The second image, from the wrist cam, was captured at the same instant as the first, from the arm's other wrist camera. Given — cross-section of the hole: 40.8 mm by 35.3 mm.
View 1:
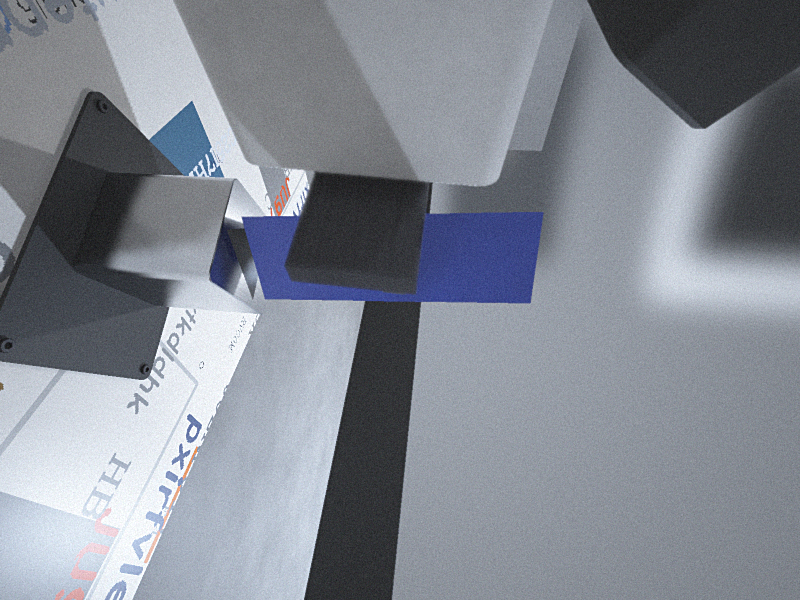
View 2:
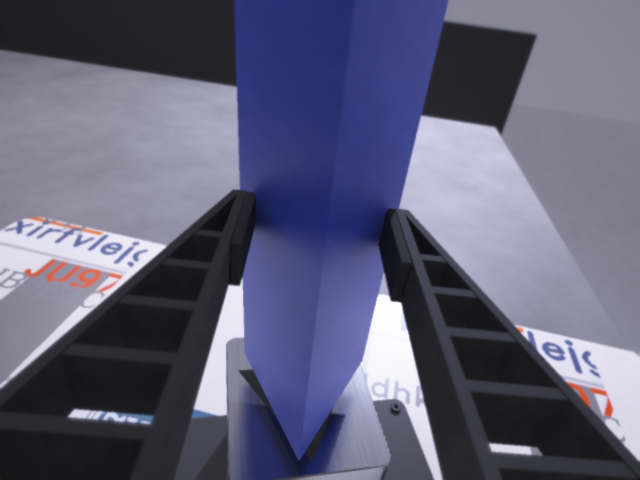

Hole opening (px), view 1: (251, 252)
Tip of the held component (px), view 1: (264, 249)
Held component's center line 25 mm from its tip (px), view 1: (315, 249)
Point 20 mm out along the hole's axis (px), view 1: (291, 255)
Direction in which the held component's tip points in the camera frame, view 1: [-0.99, -0.02, 0.14]
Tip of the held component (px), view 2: (302, 387)
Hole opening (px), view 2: (300, 394)
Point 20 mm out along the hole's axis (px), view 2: (306, 353)
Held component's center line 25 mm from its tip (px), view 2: (308, 336)
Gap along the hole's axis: 8.1 mm
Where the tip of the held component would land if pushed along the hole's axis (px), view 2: (300, 402)
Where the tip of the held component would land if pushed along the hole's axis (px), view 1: (248, 248)
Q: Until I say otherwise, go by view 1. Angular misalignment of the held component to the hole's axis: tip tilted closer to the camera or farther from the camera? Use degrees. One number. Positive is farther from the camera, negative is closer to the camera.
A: 2.5
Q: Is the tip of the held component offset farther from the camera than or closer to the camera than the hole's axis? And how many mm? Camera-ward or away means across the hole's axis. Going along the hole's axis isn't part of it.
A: 2.8 mm closer
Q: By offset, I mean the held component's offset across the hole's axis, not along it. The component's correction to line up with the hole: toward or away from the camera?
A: Away
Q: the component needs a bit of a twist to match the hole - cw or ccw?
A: ccw
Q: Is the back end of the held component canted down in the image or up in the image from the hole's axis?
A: Up
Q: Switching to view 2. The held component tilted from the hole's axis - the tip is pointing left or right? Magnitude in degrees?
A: 1.2° right
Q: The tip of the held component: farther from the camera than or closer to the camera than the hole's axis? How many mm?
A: 3.4 mm closer
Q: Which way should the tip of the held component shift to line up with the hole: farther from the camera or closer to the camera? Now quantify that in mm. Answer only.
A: 3.4 mm farther
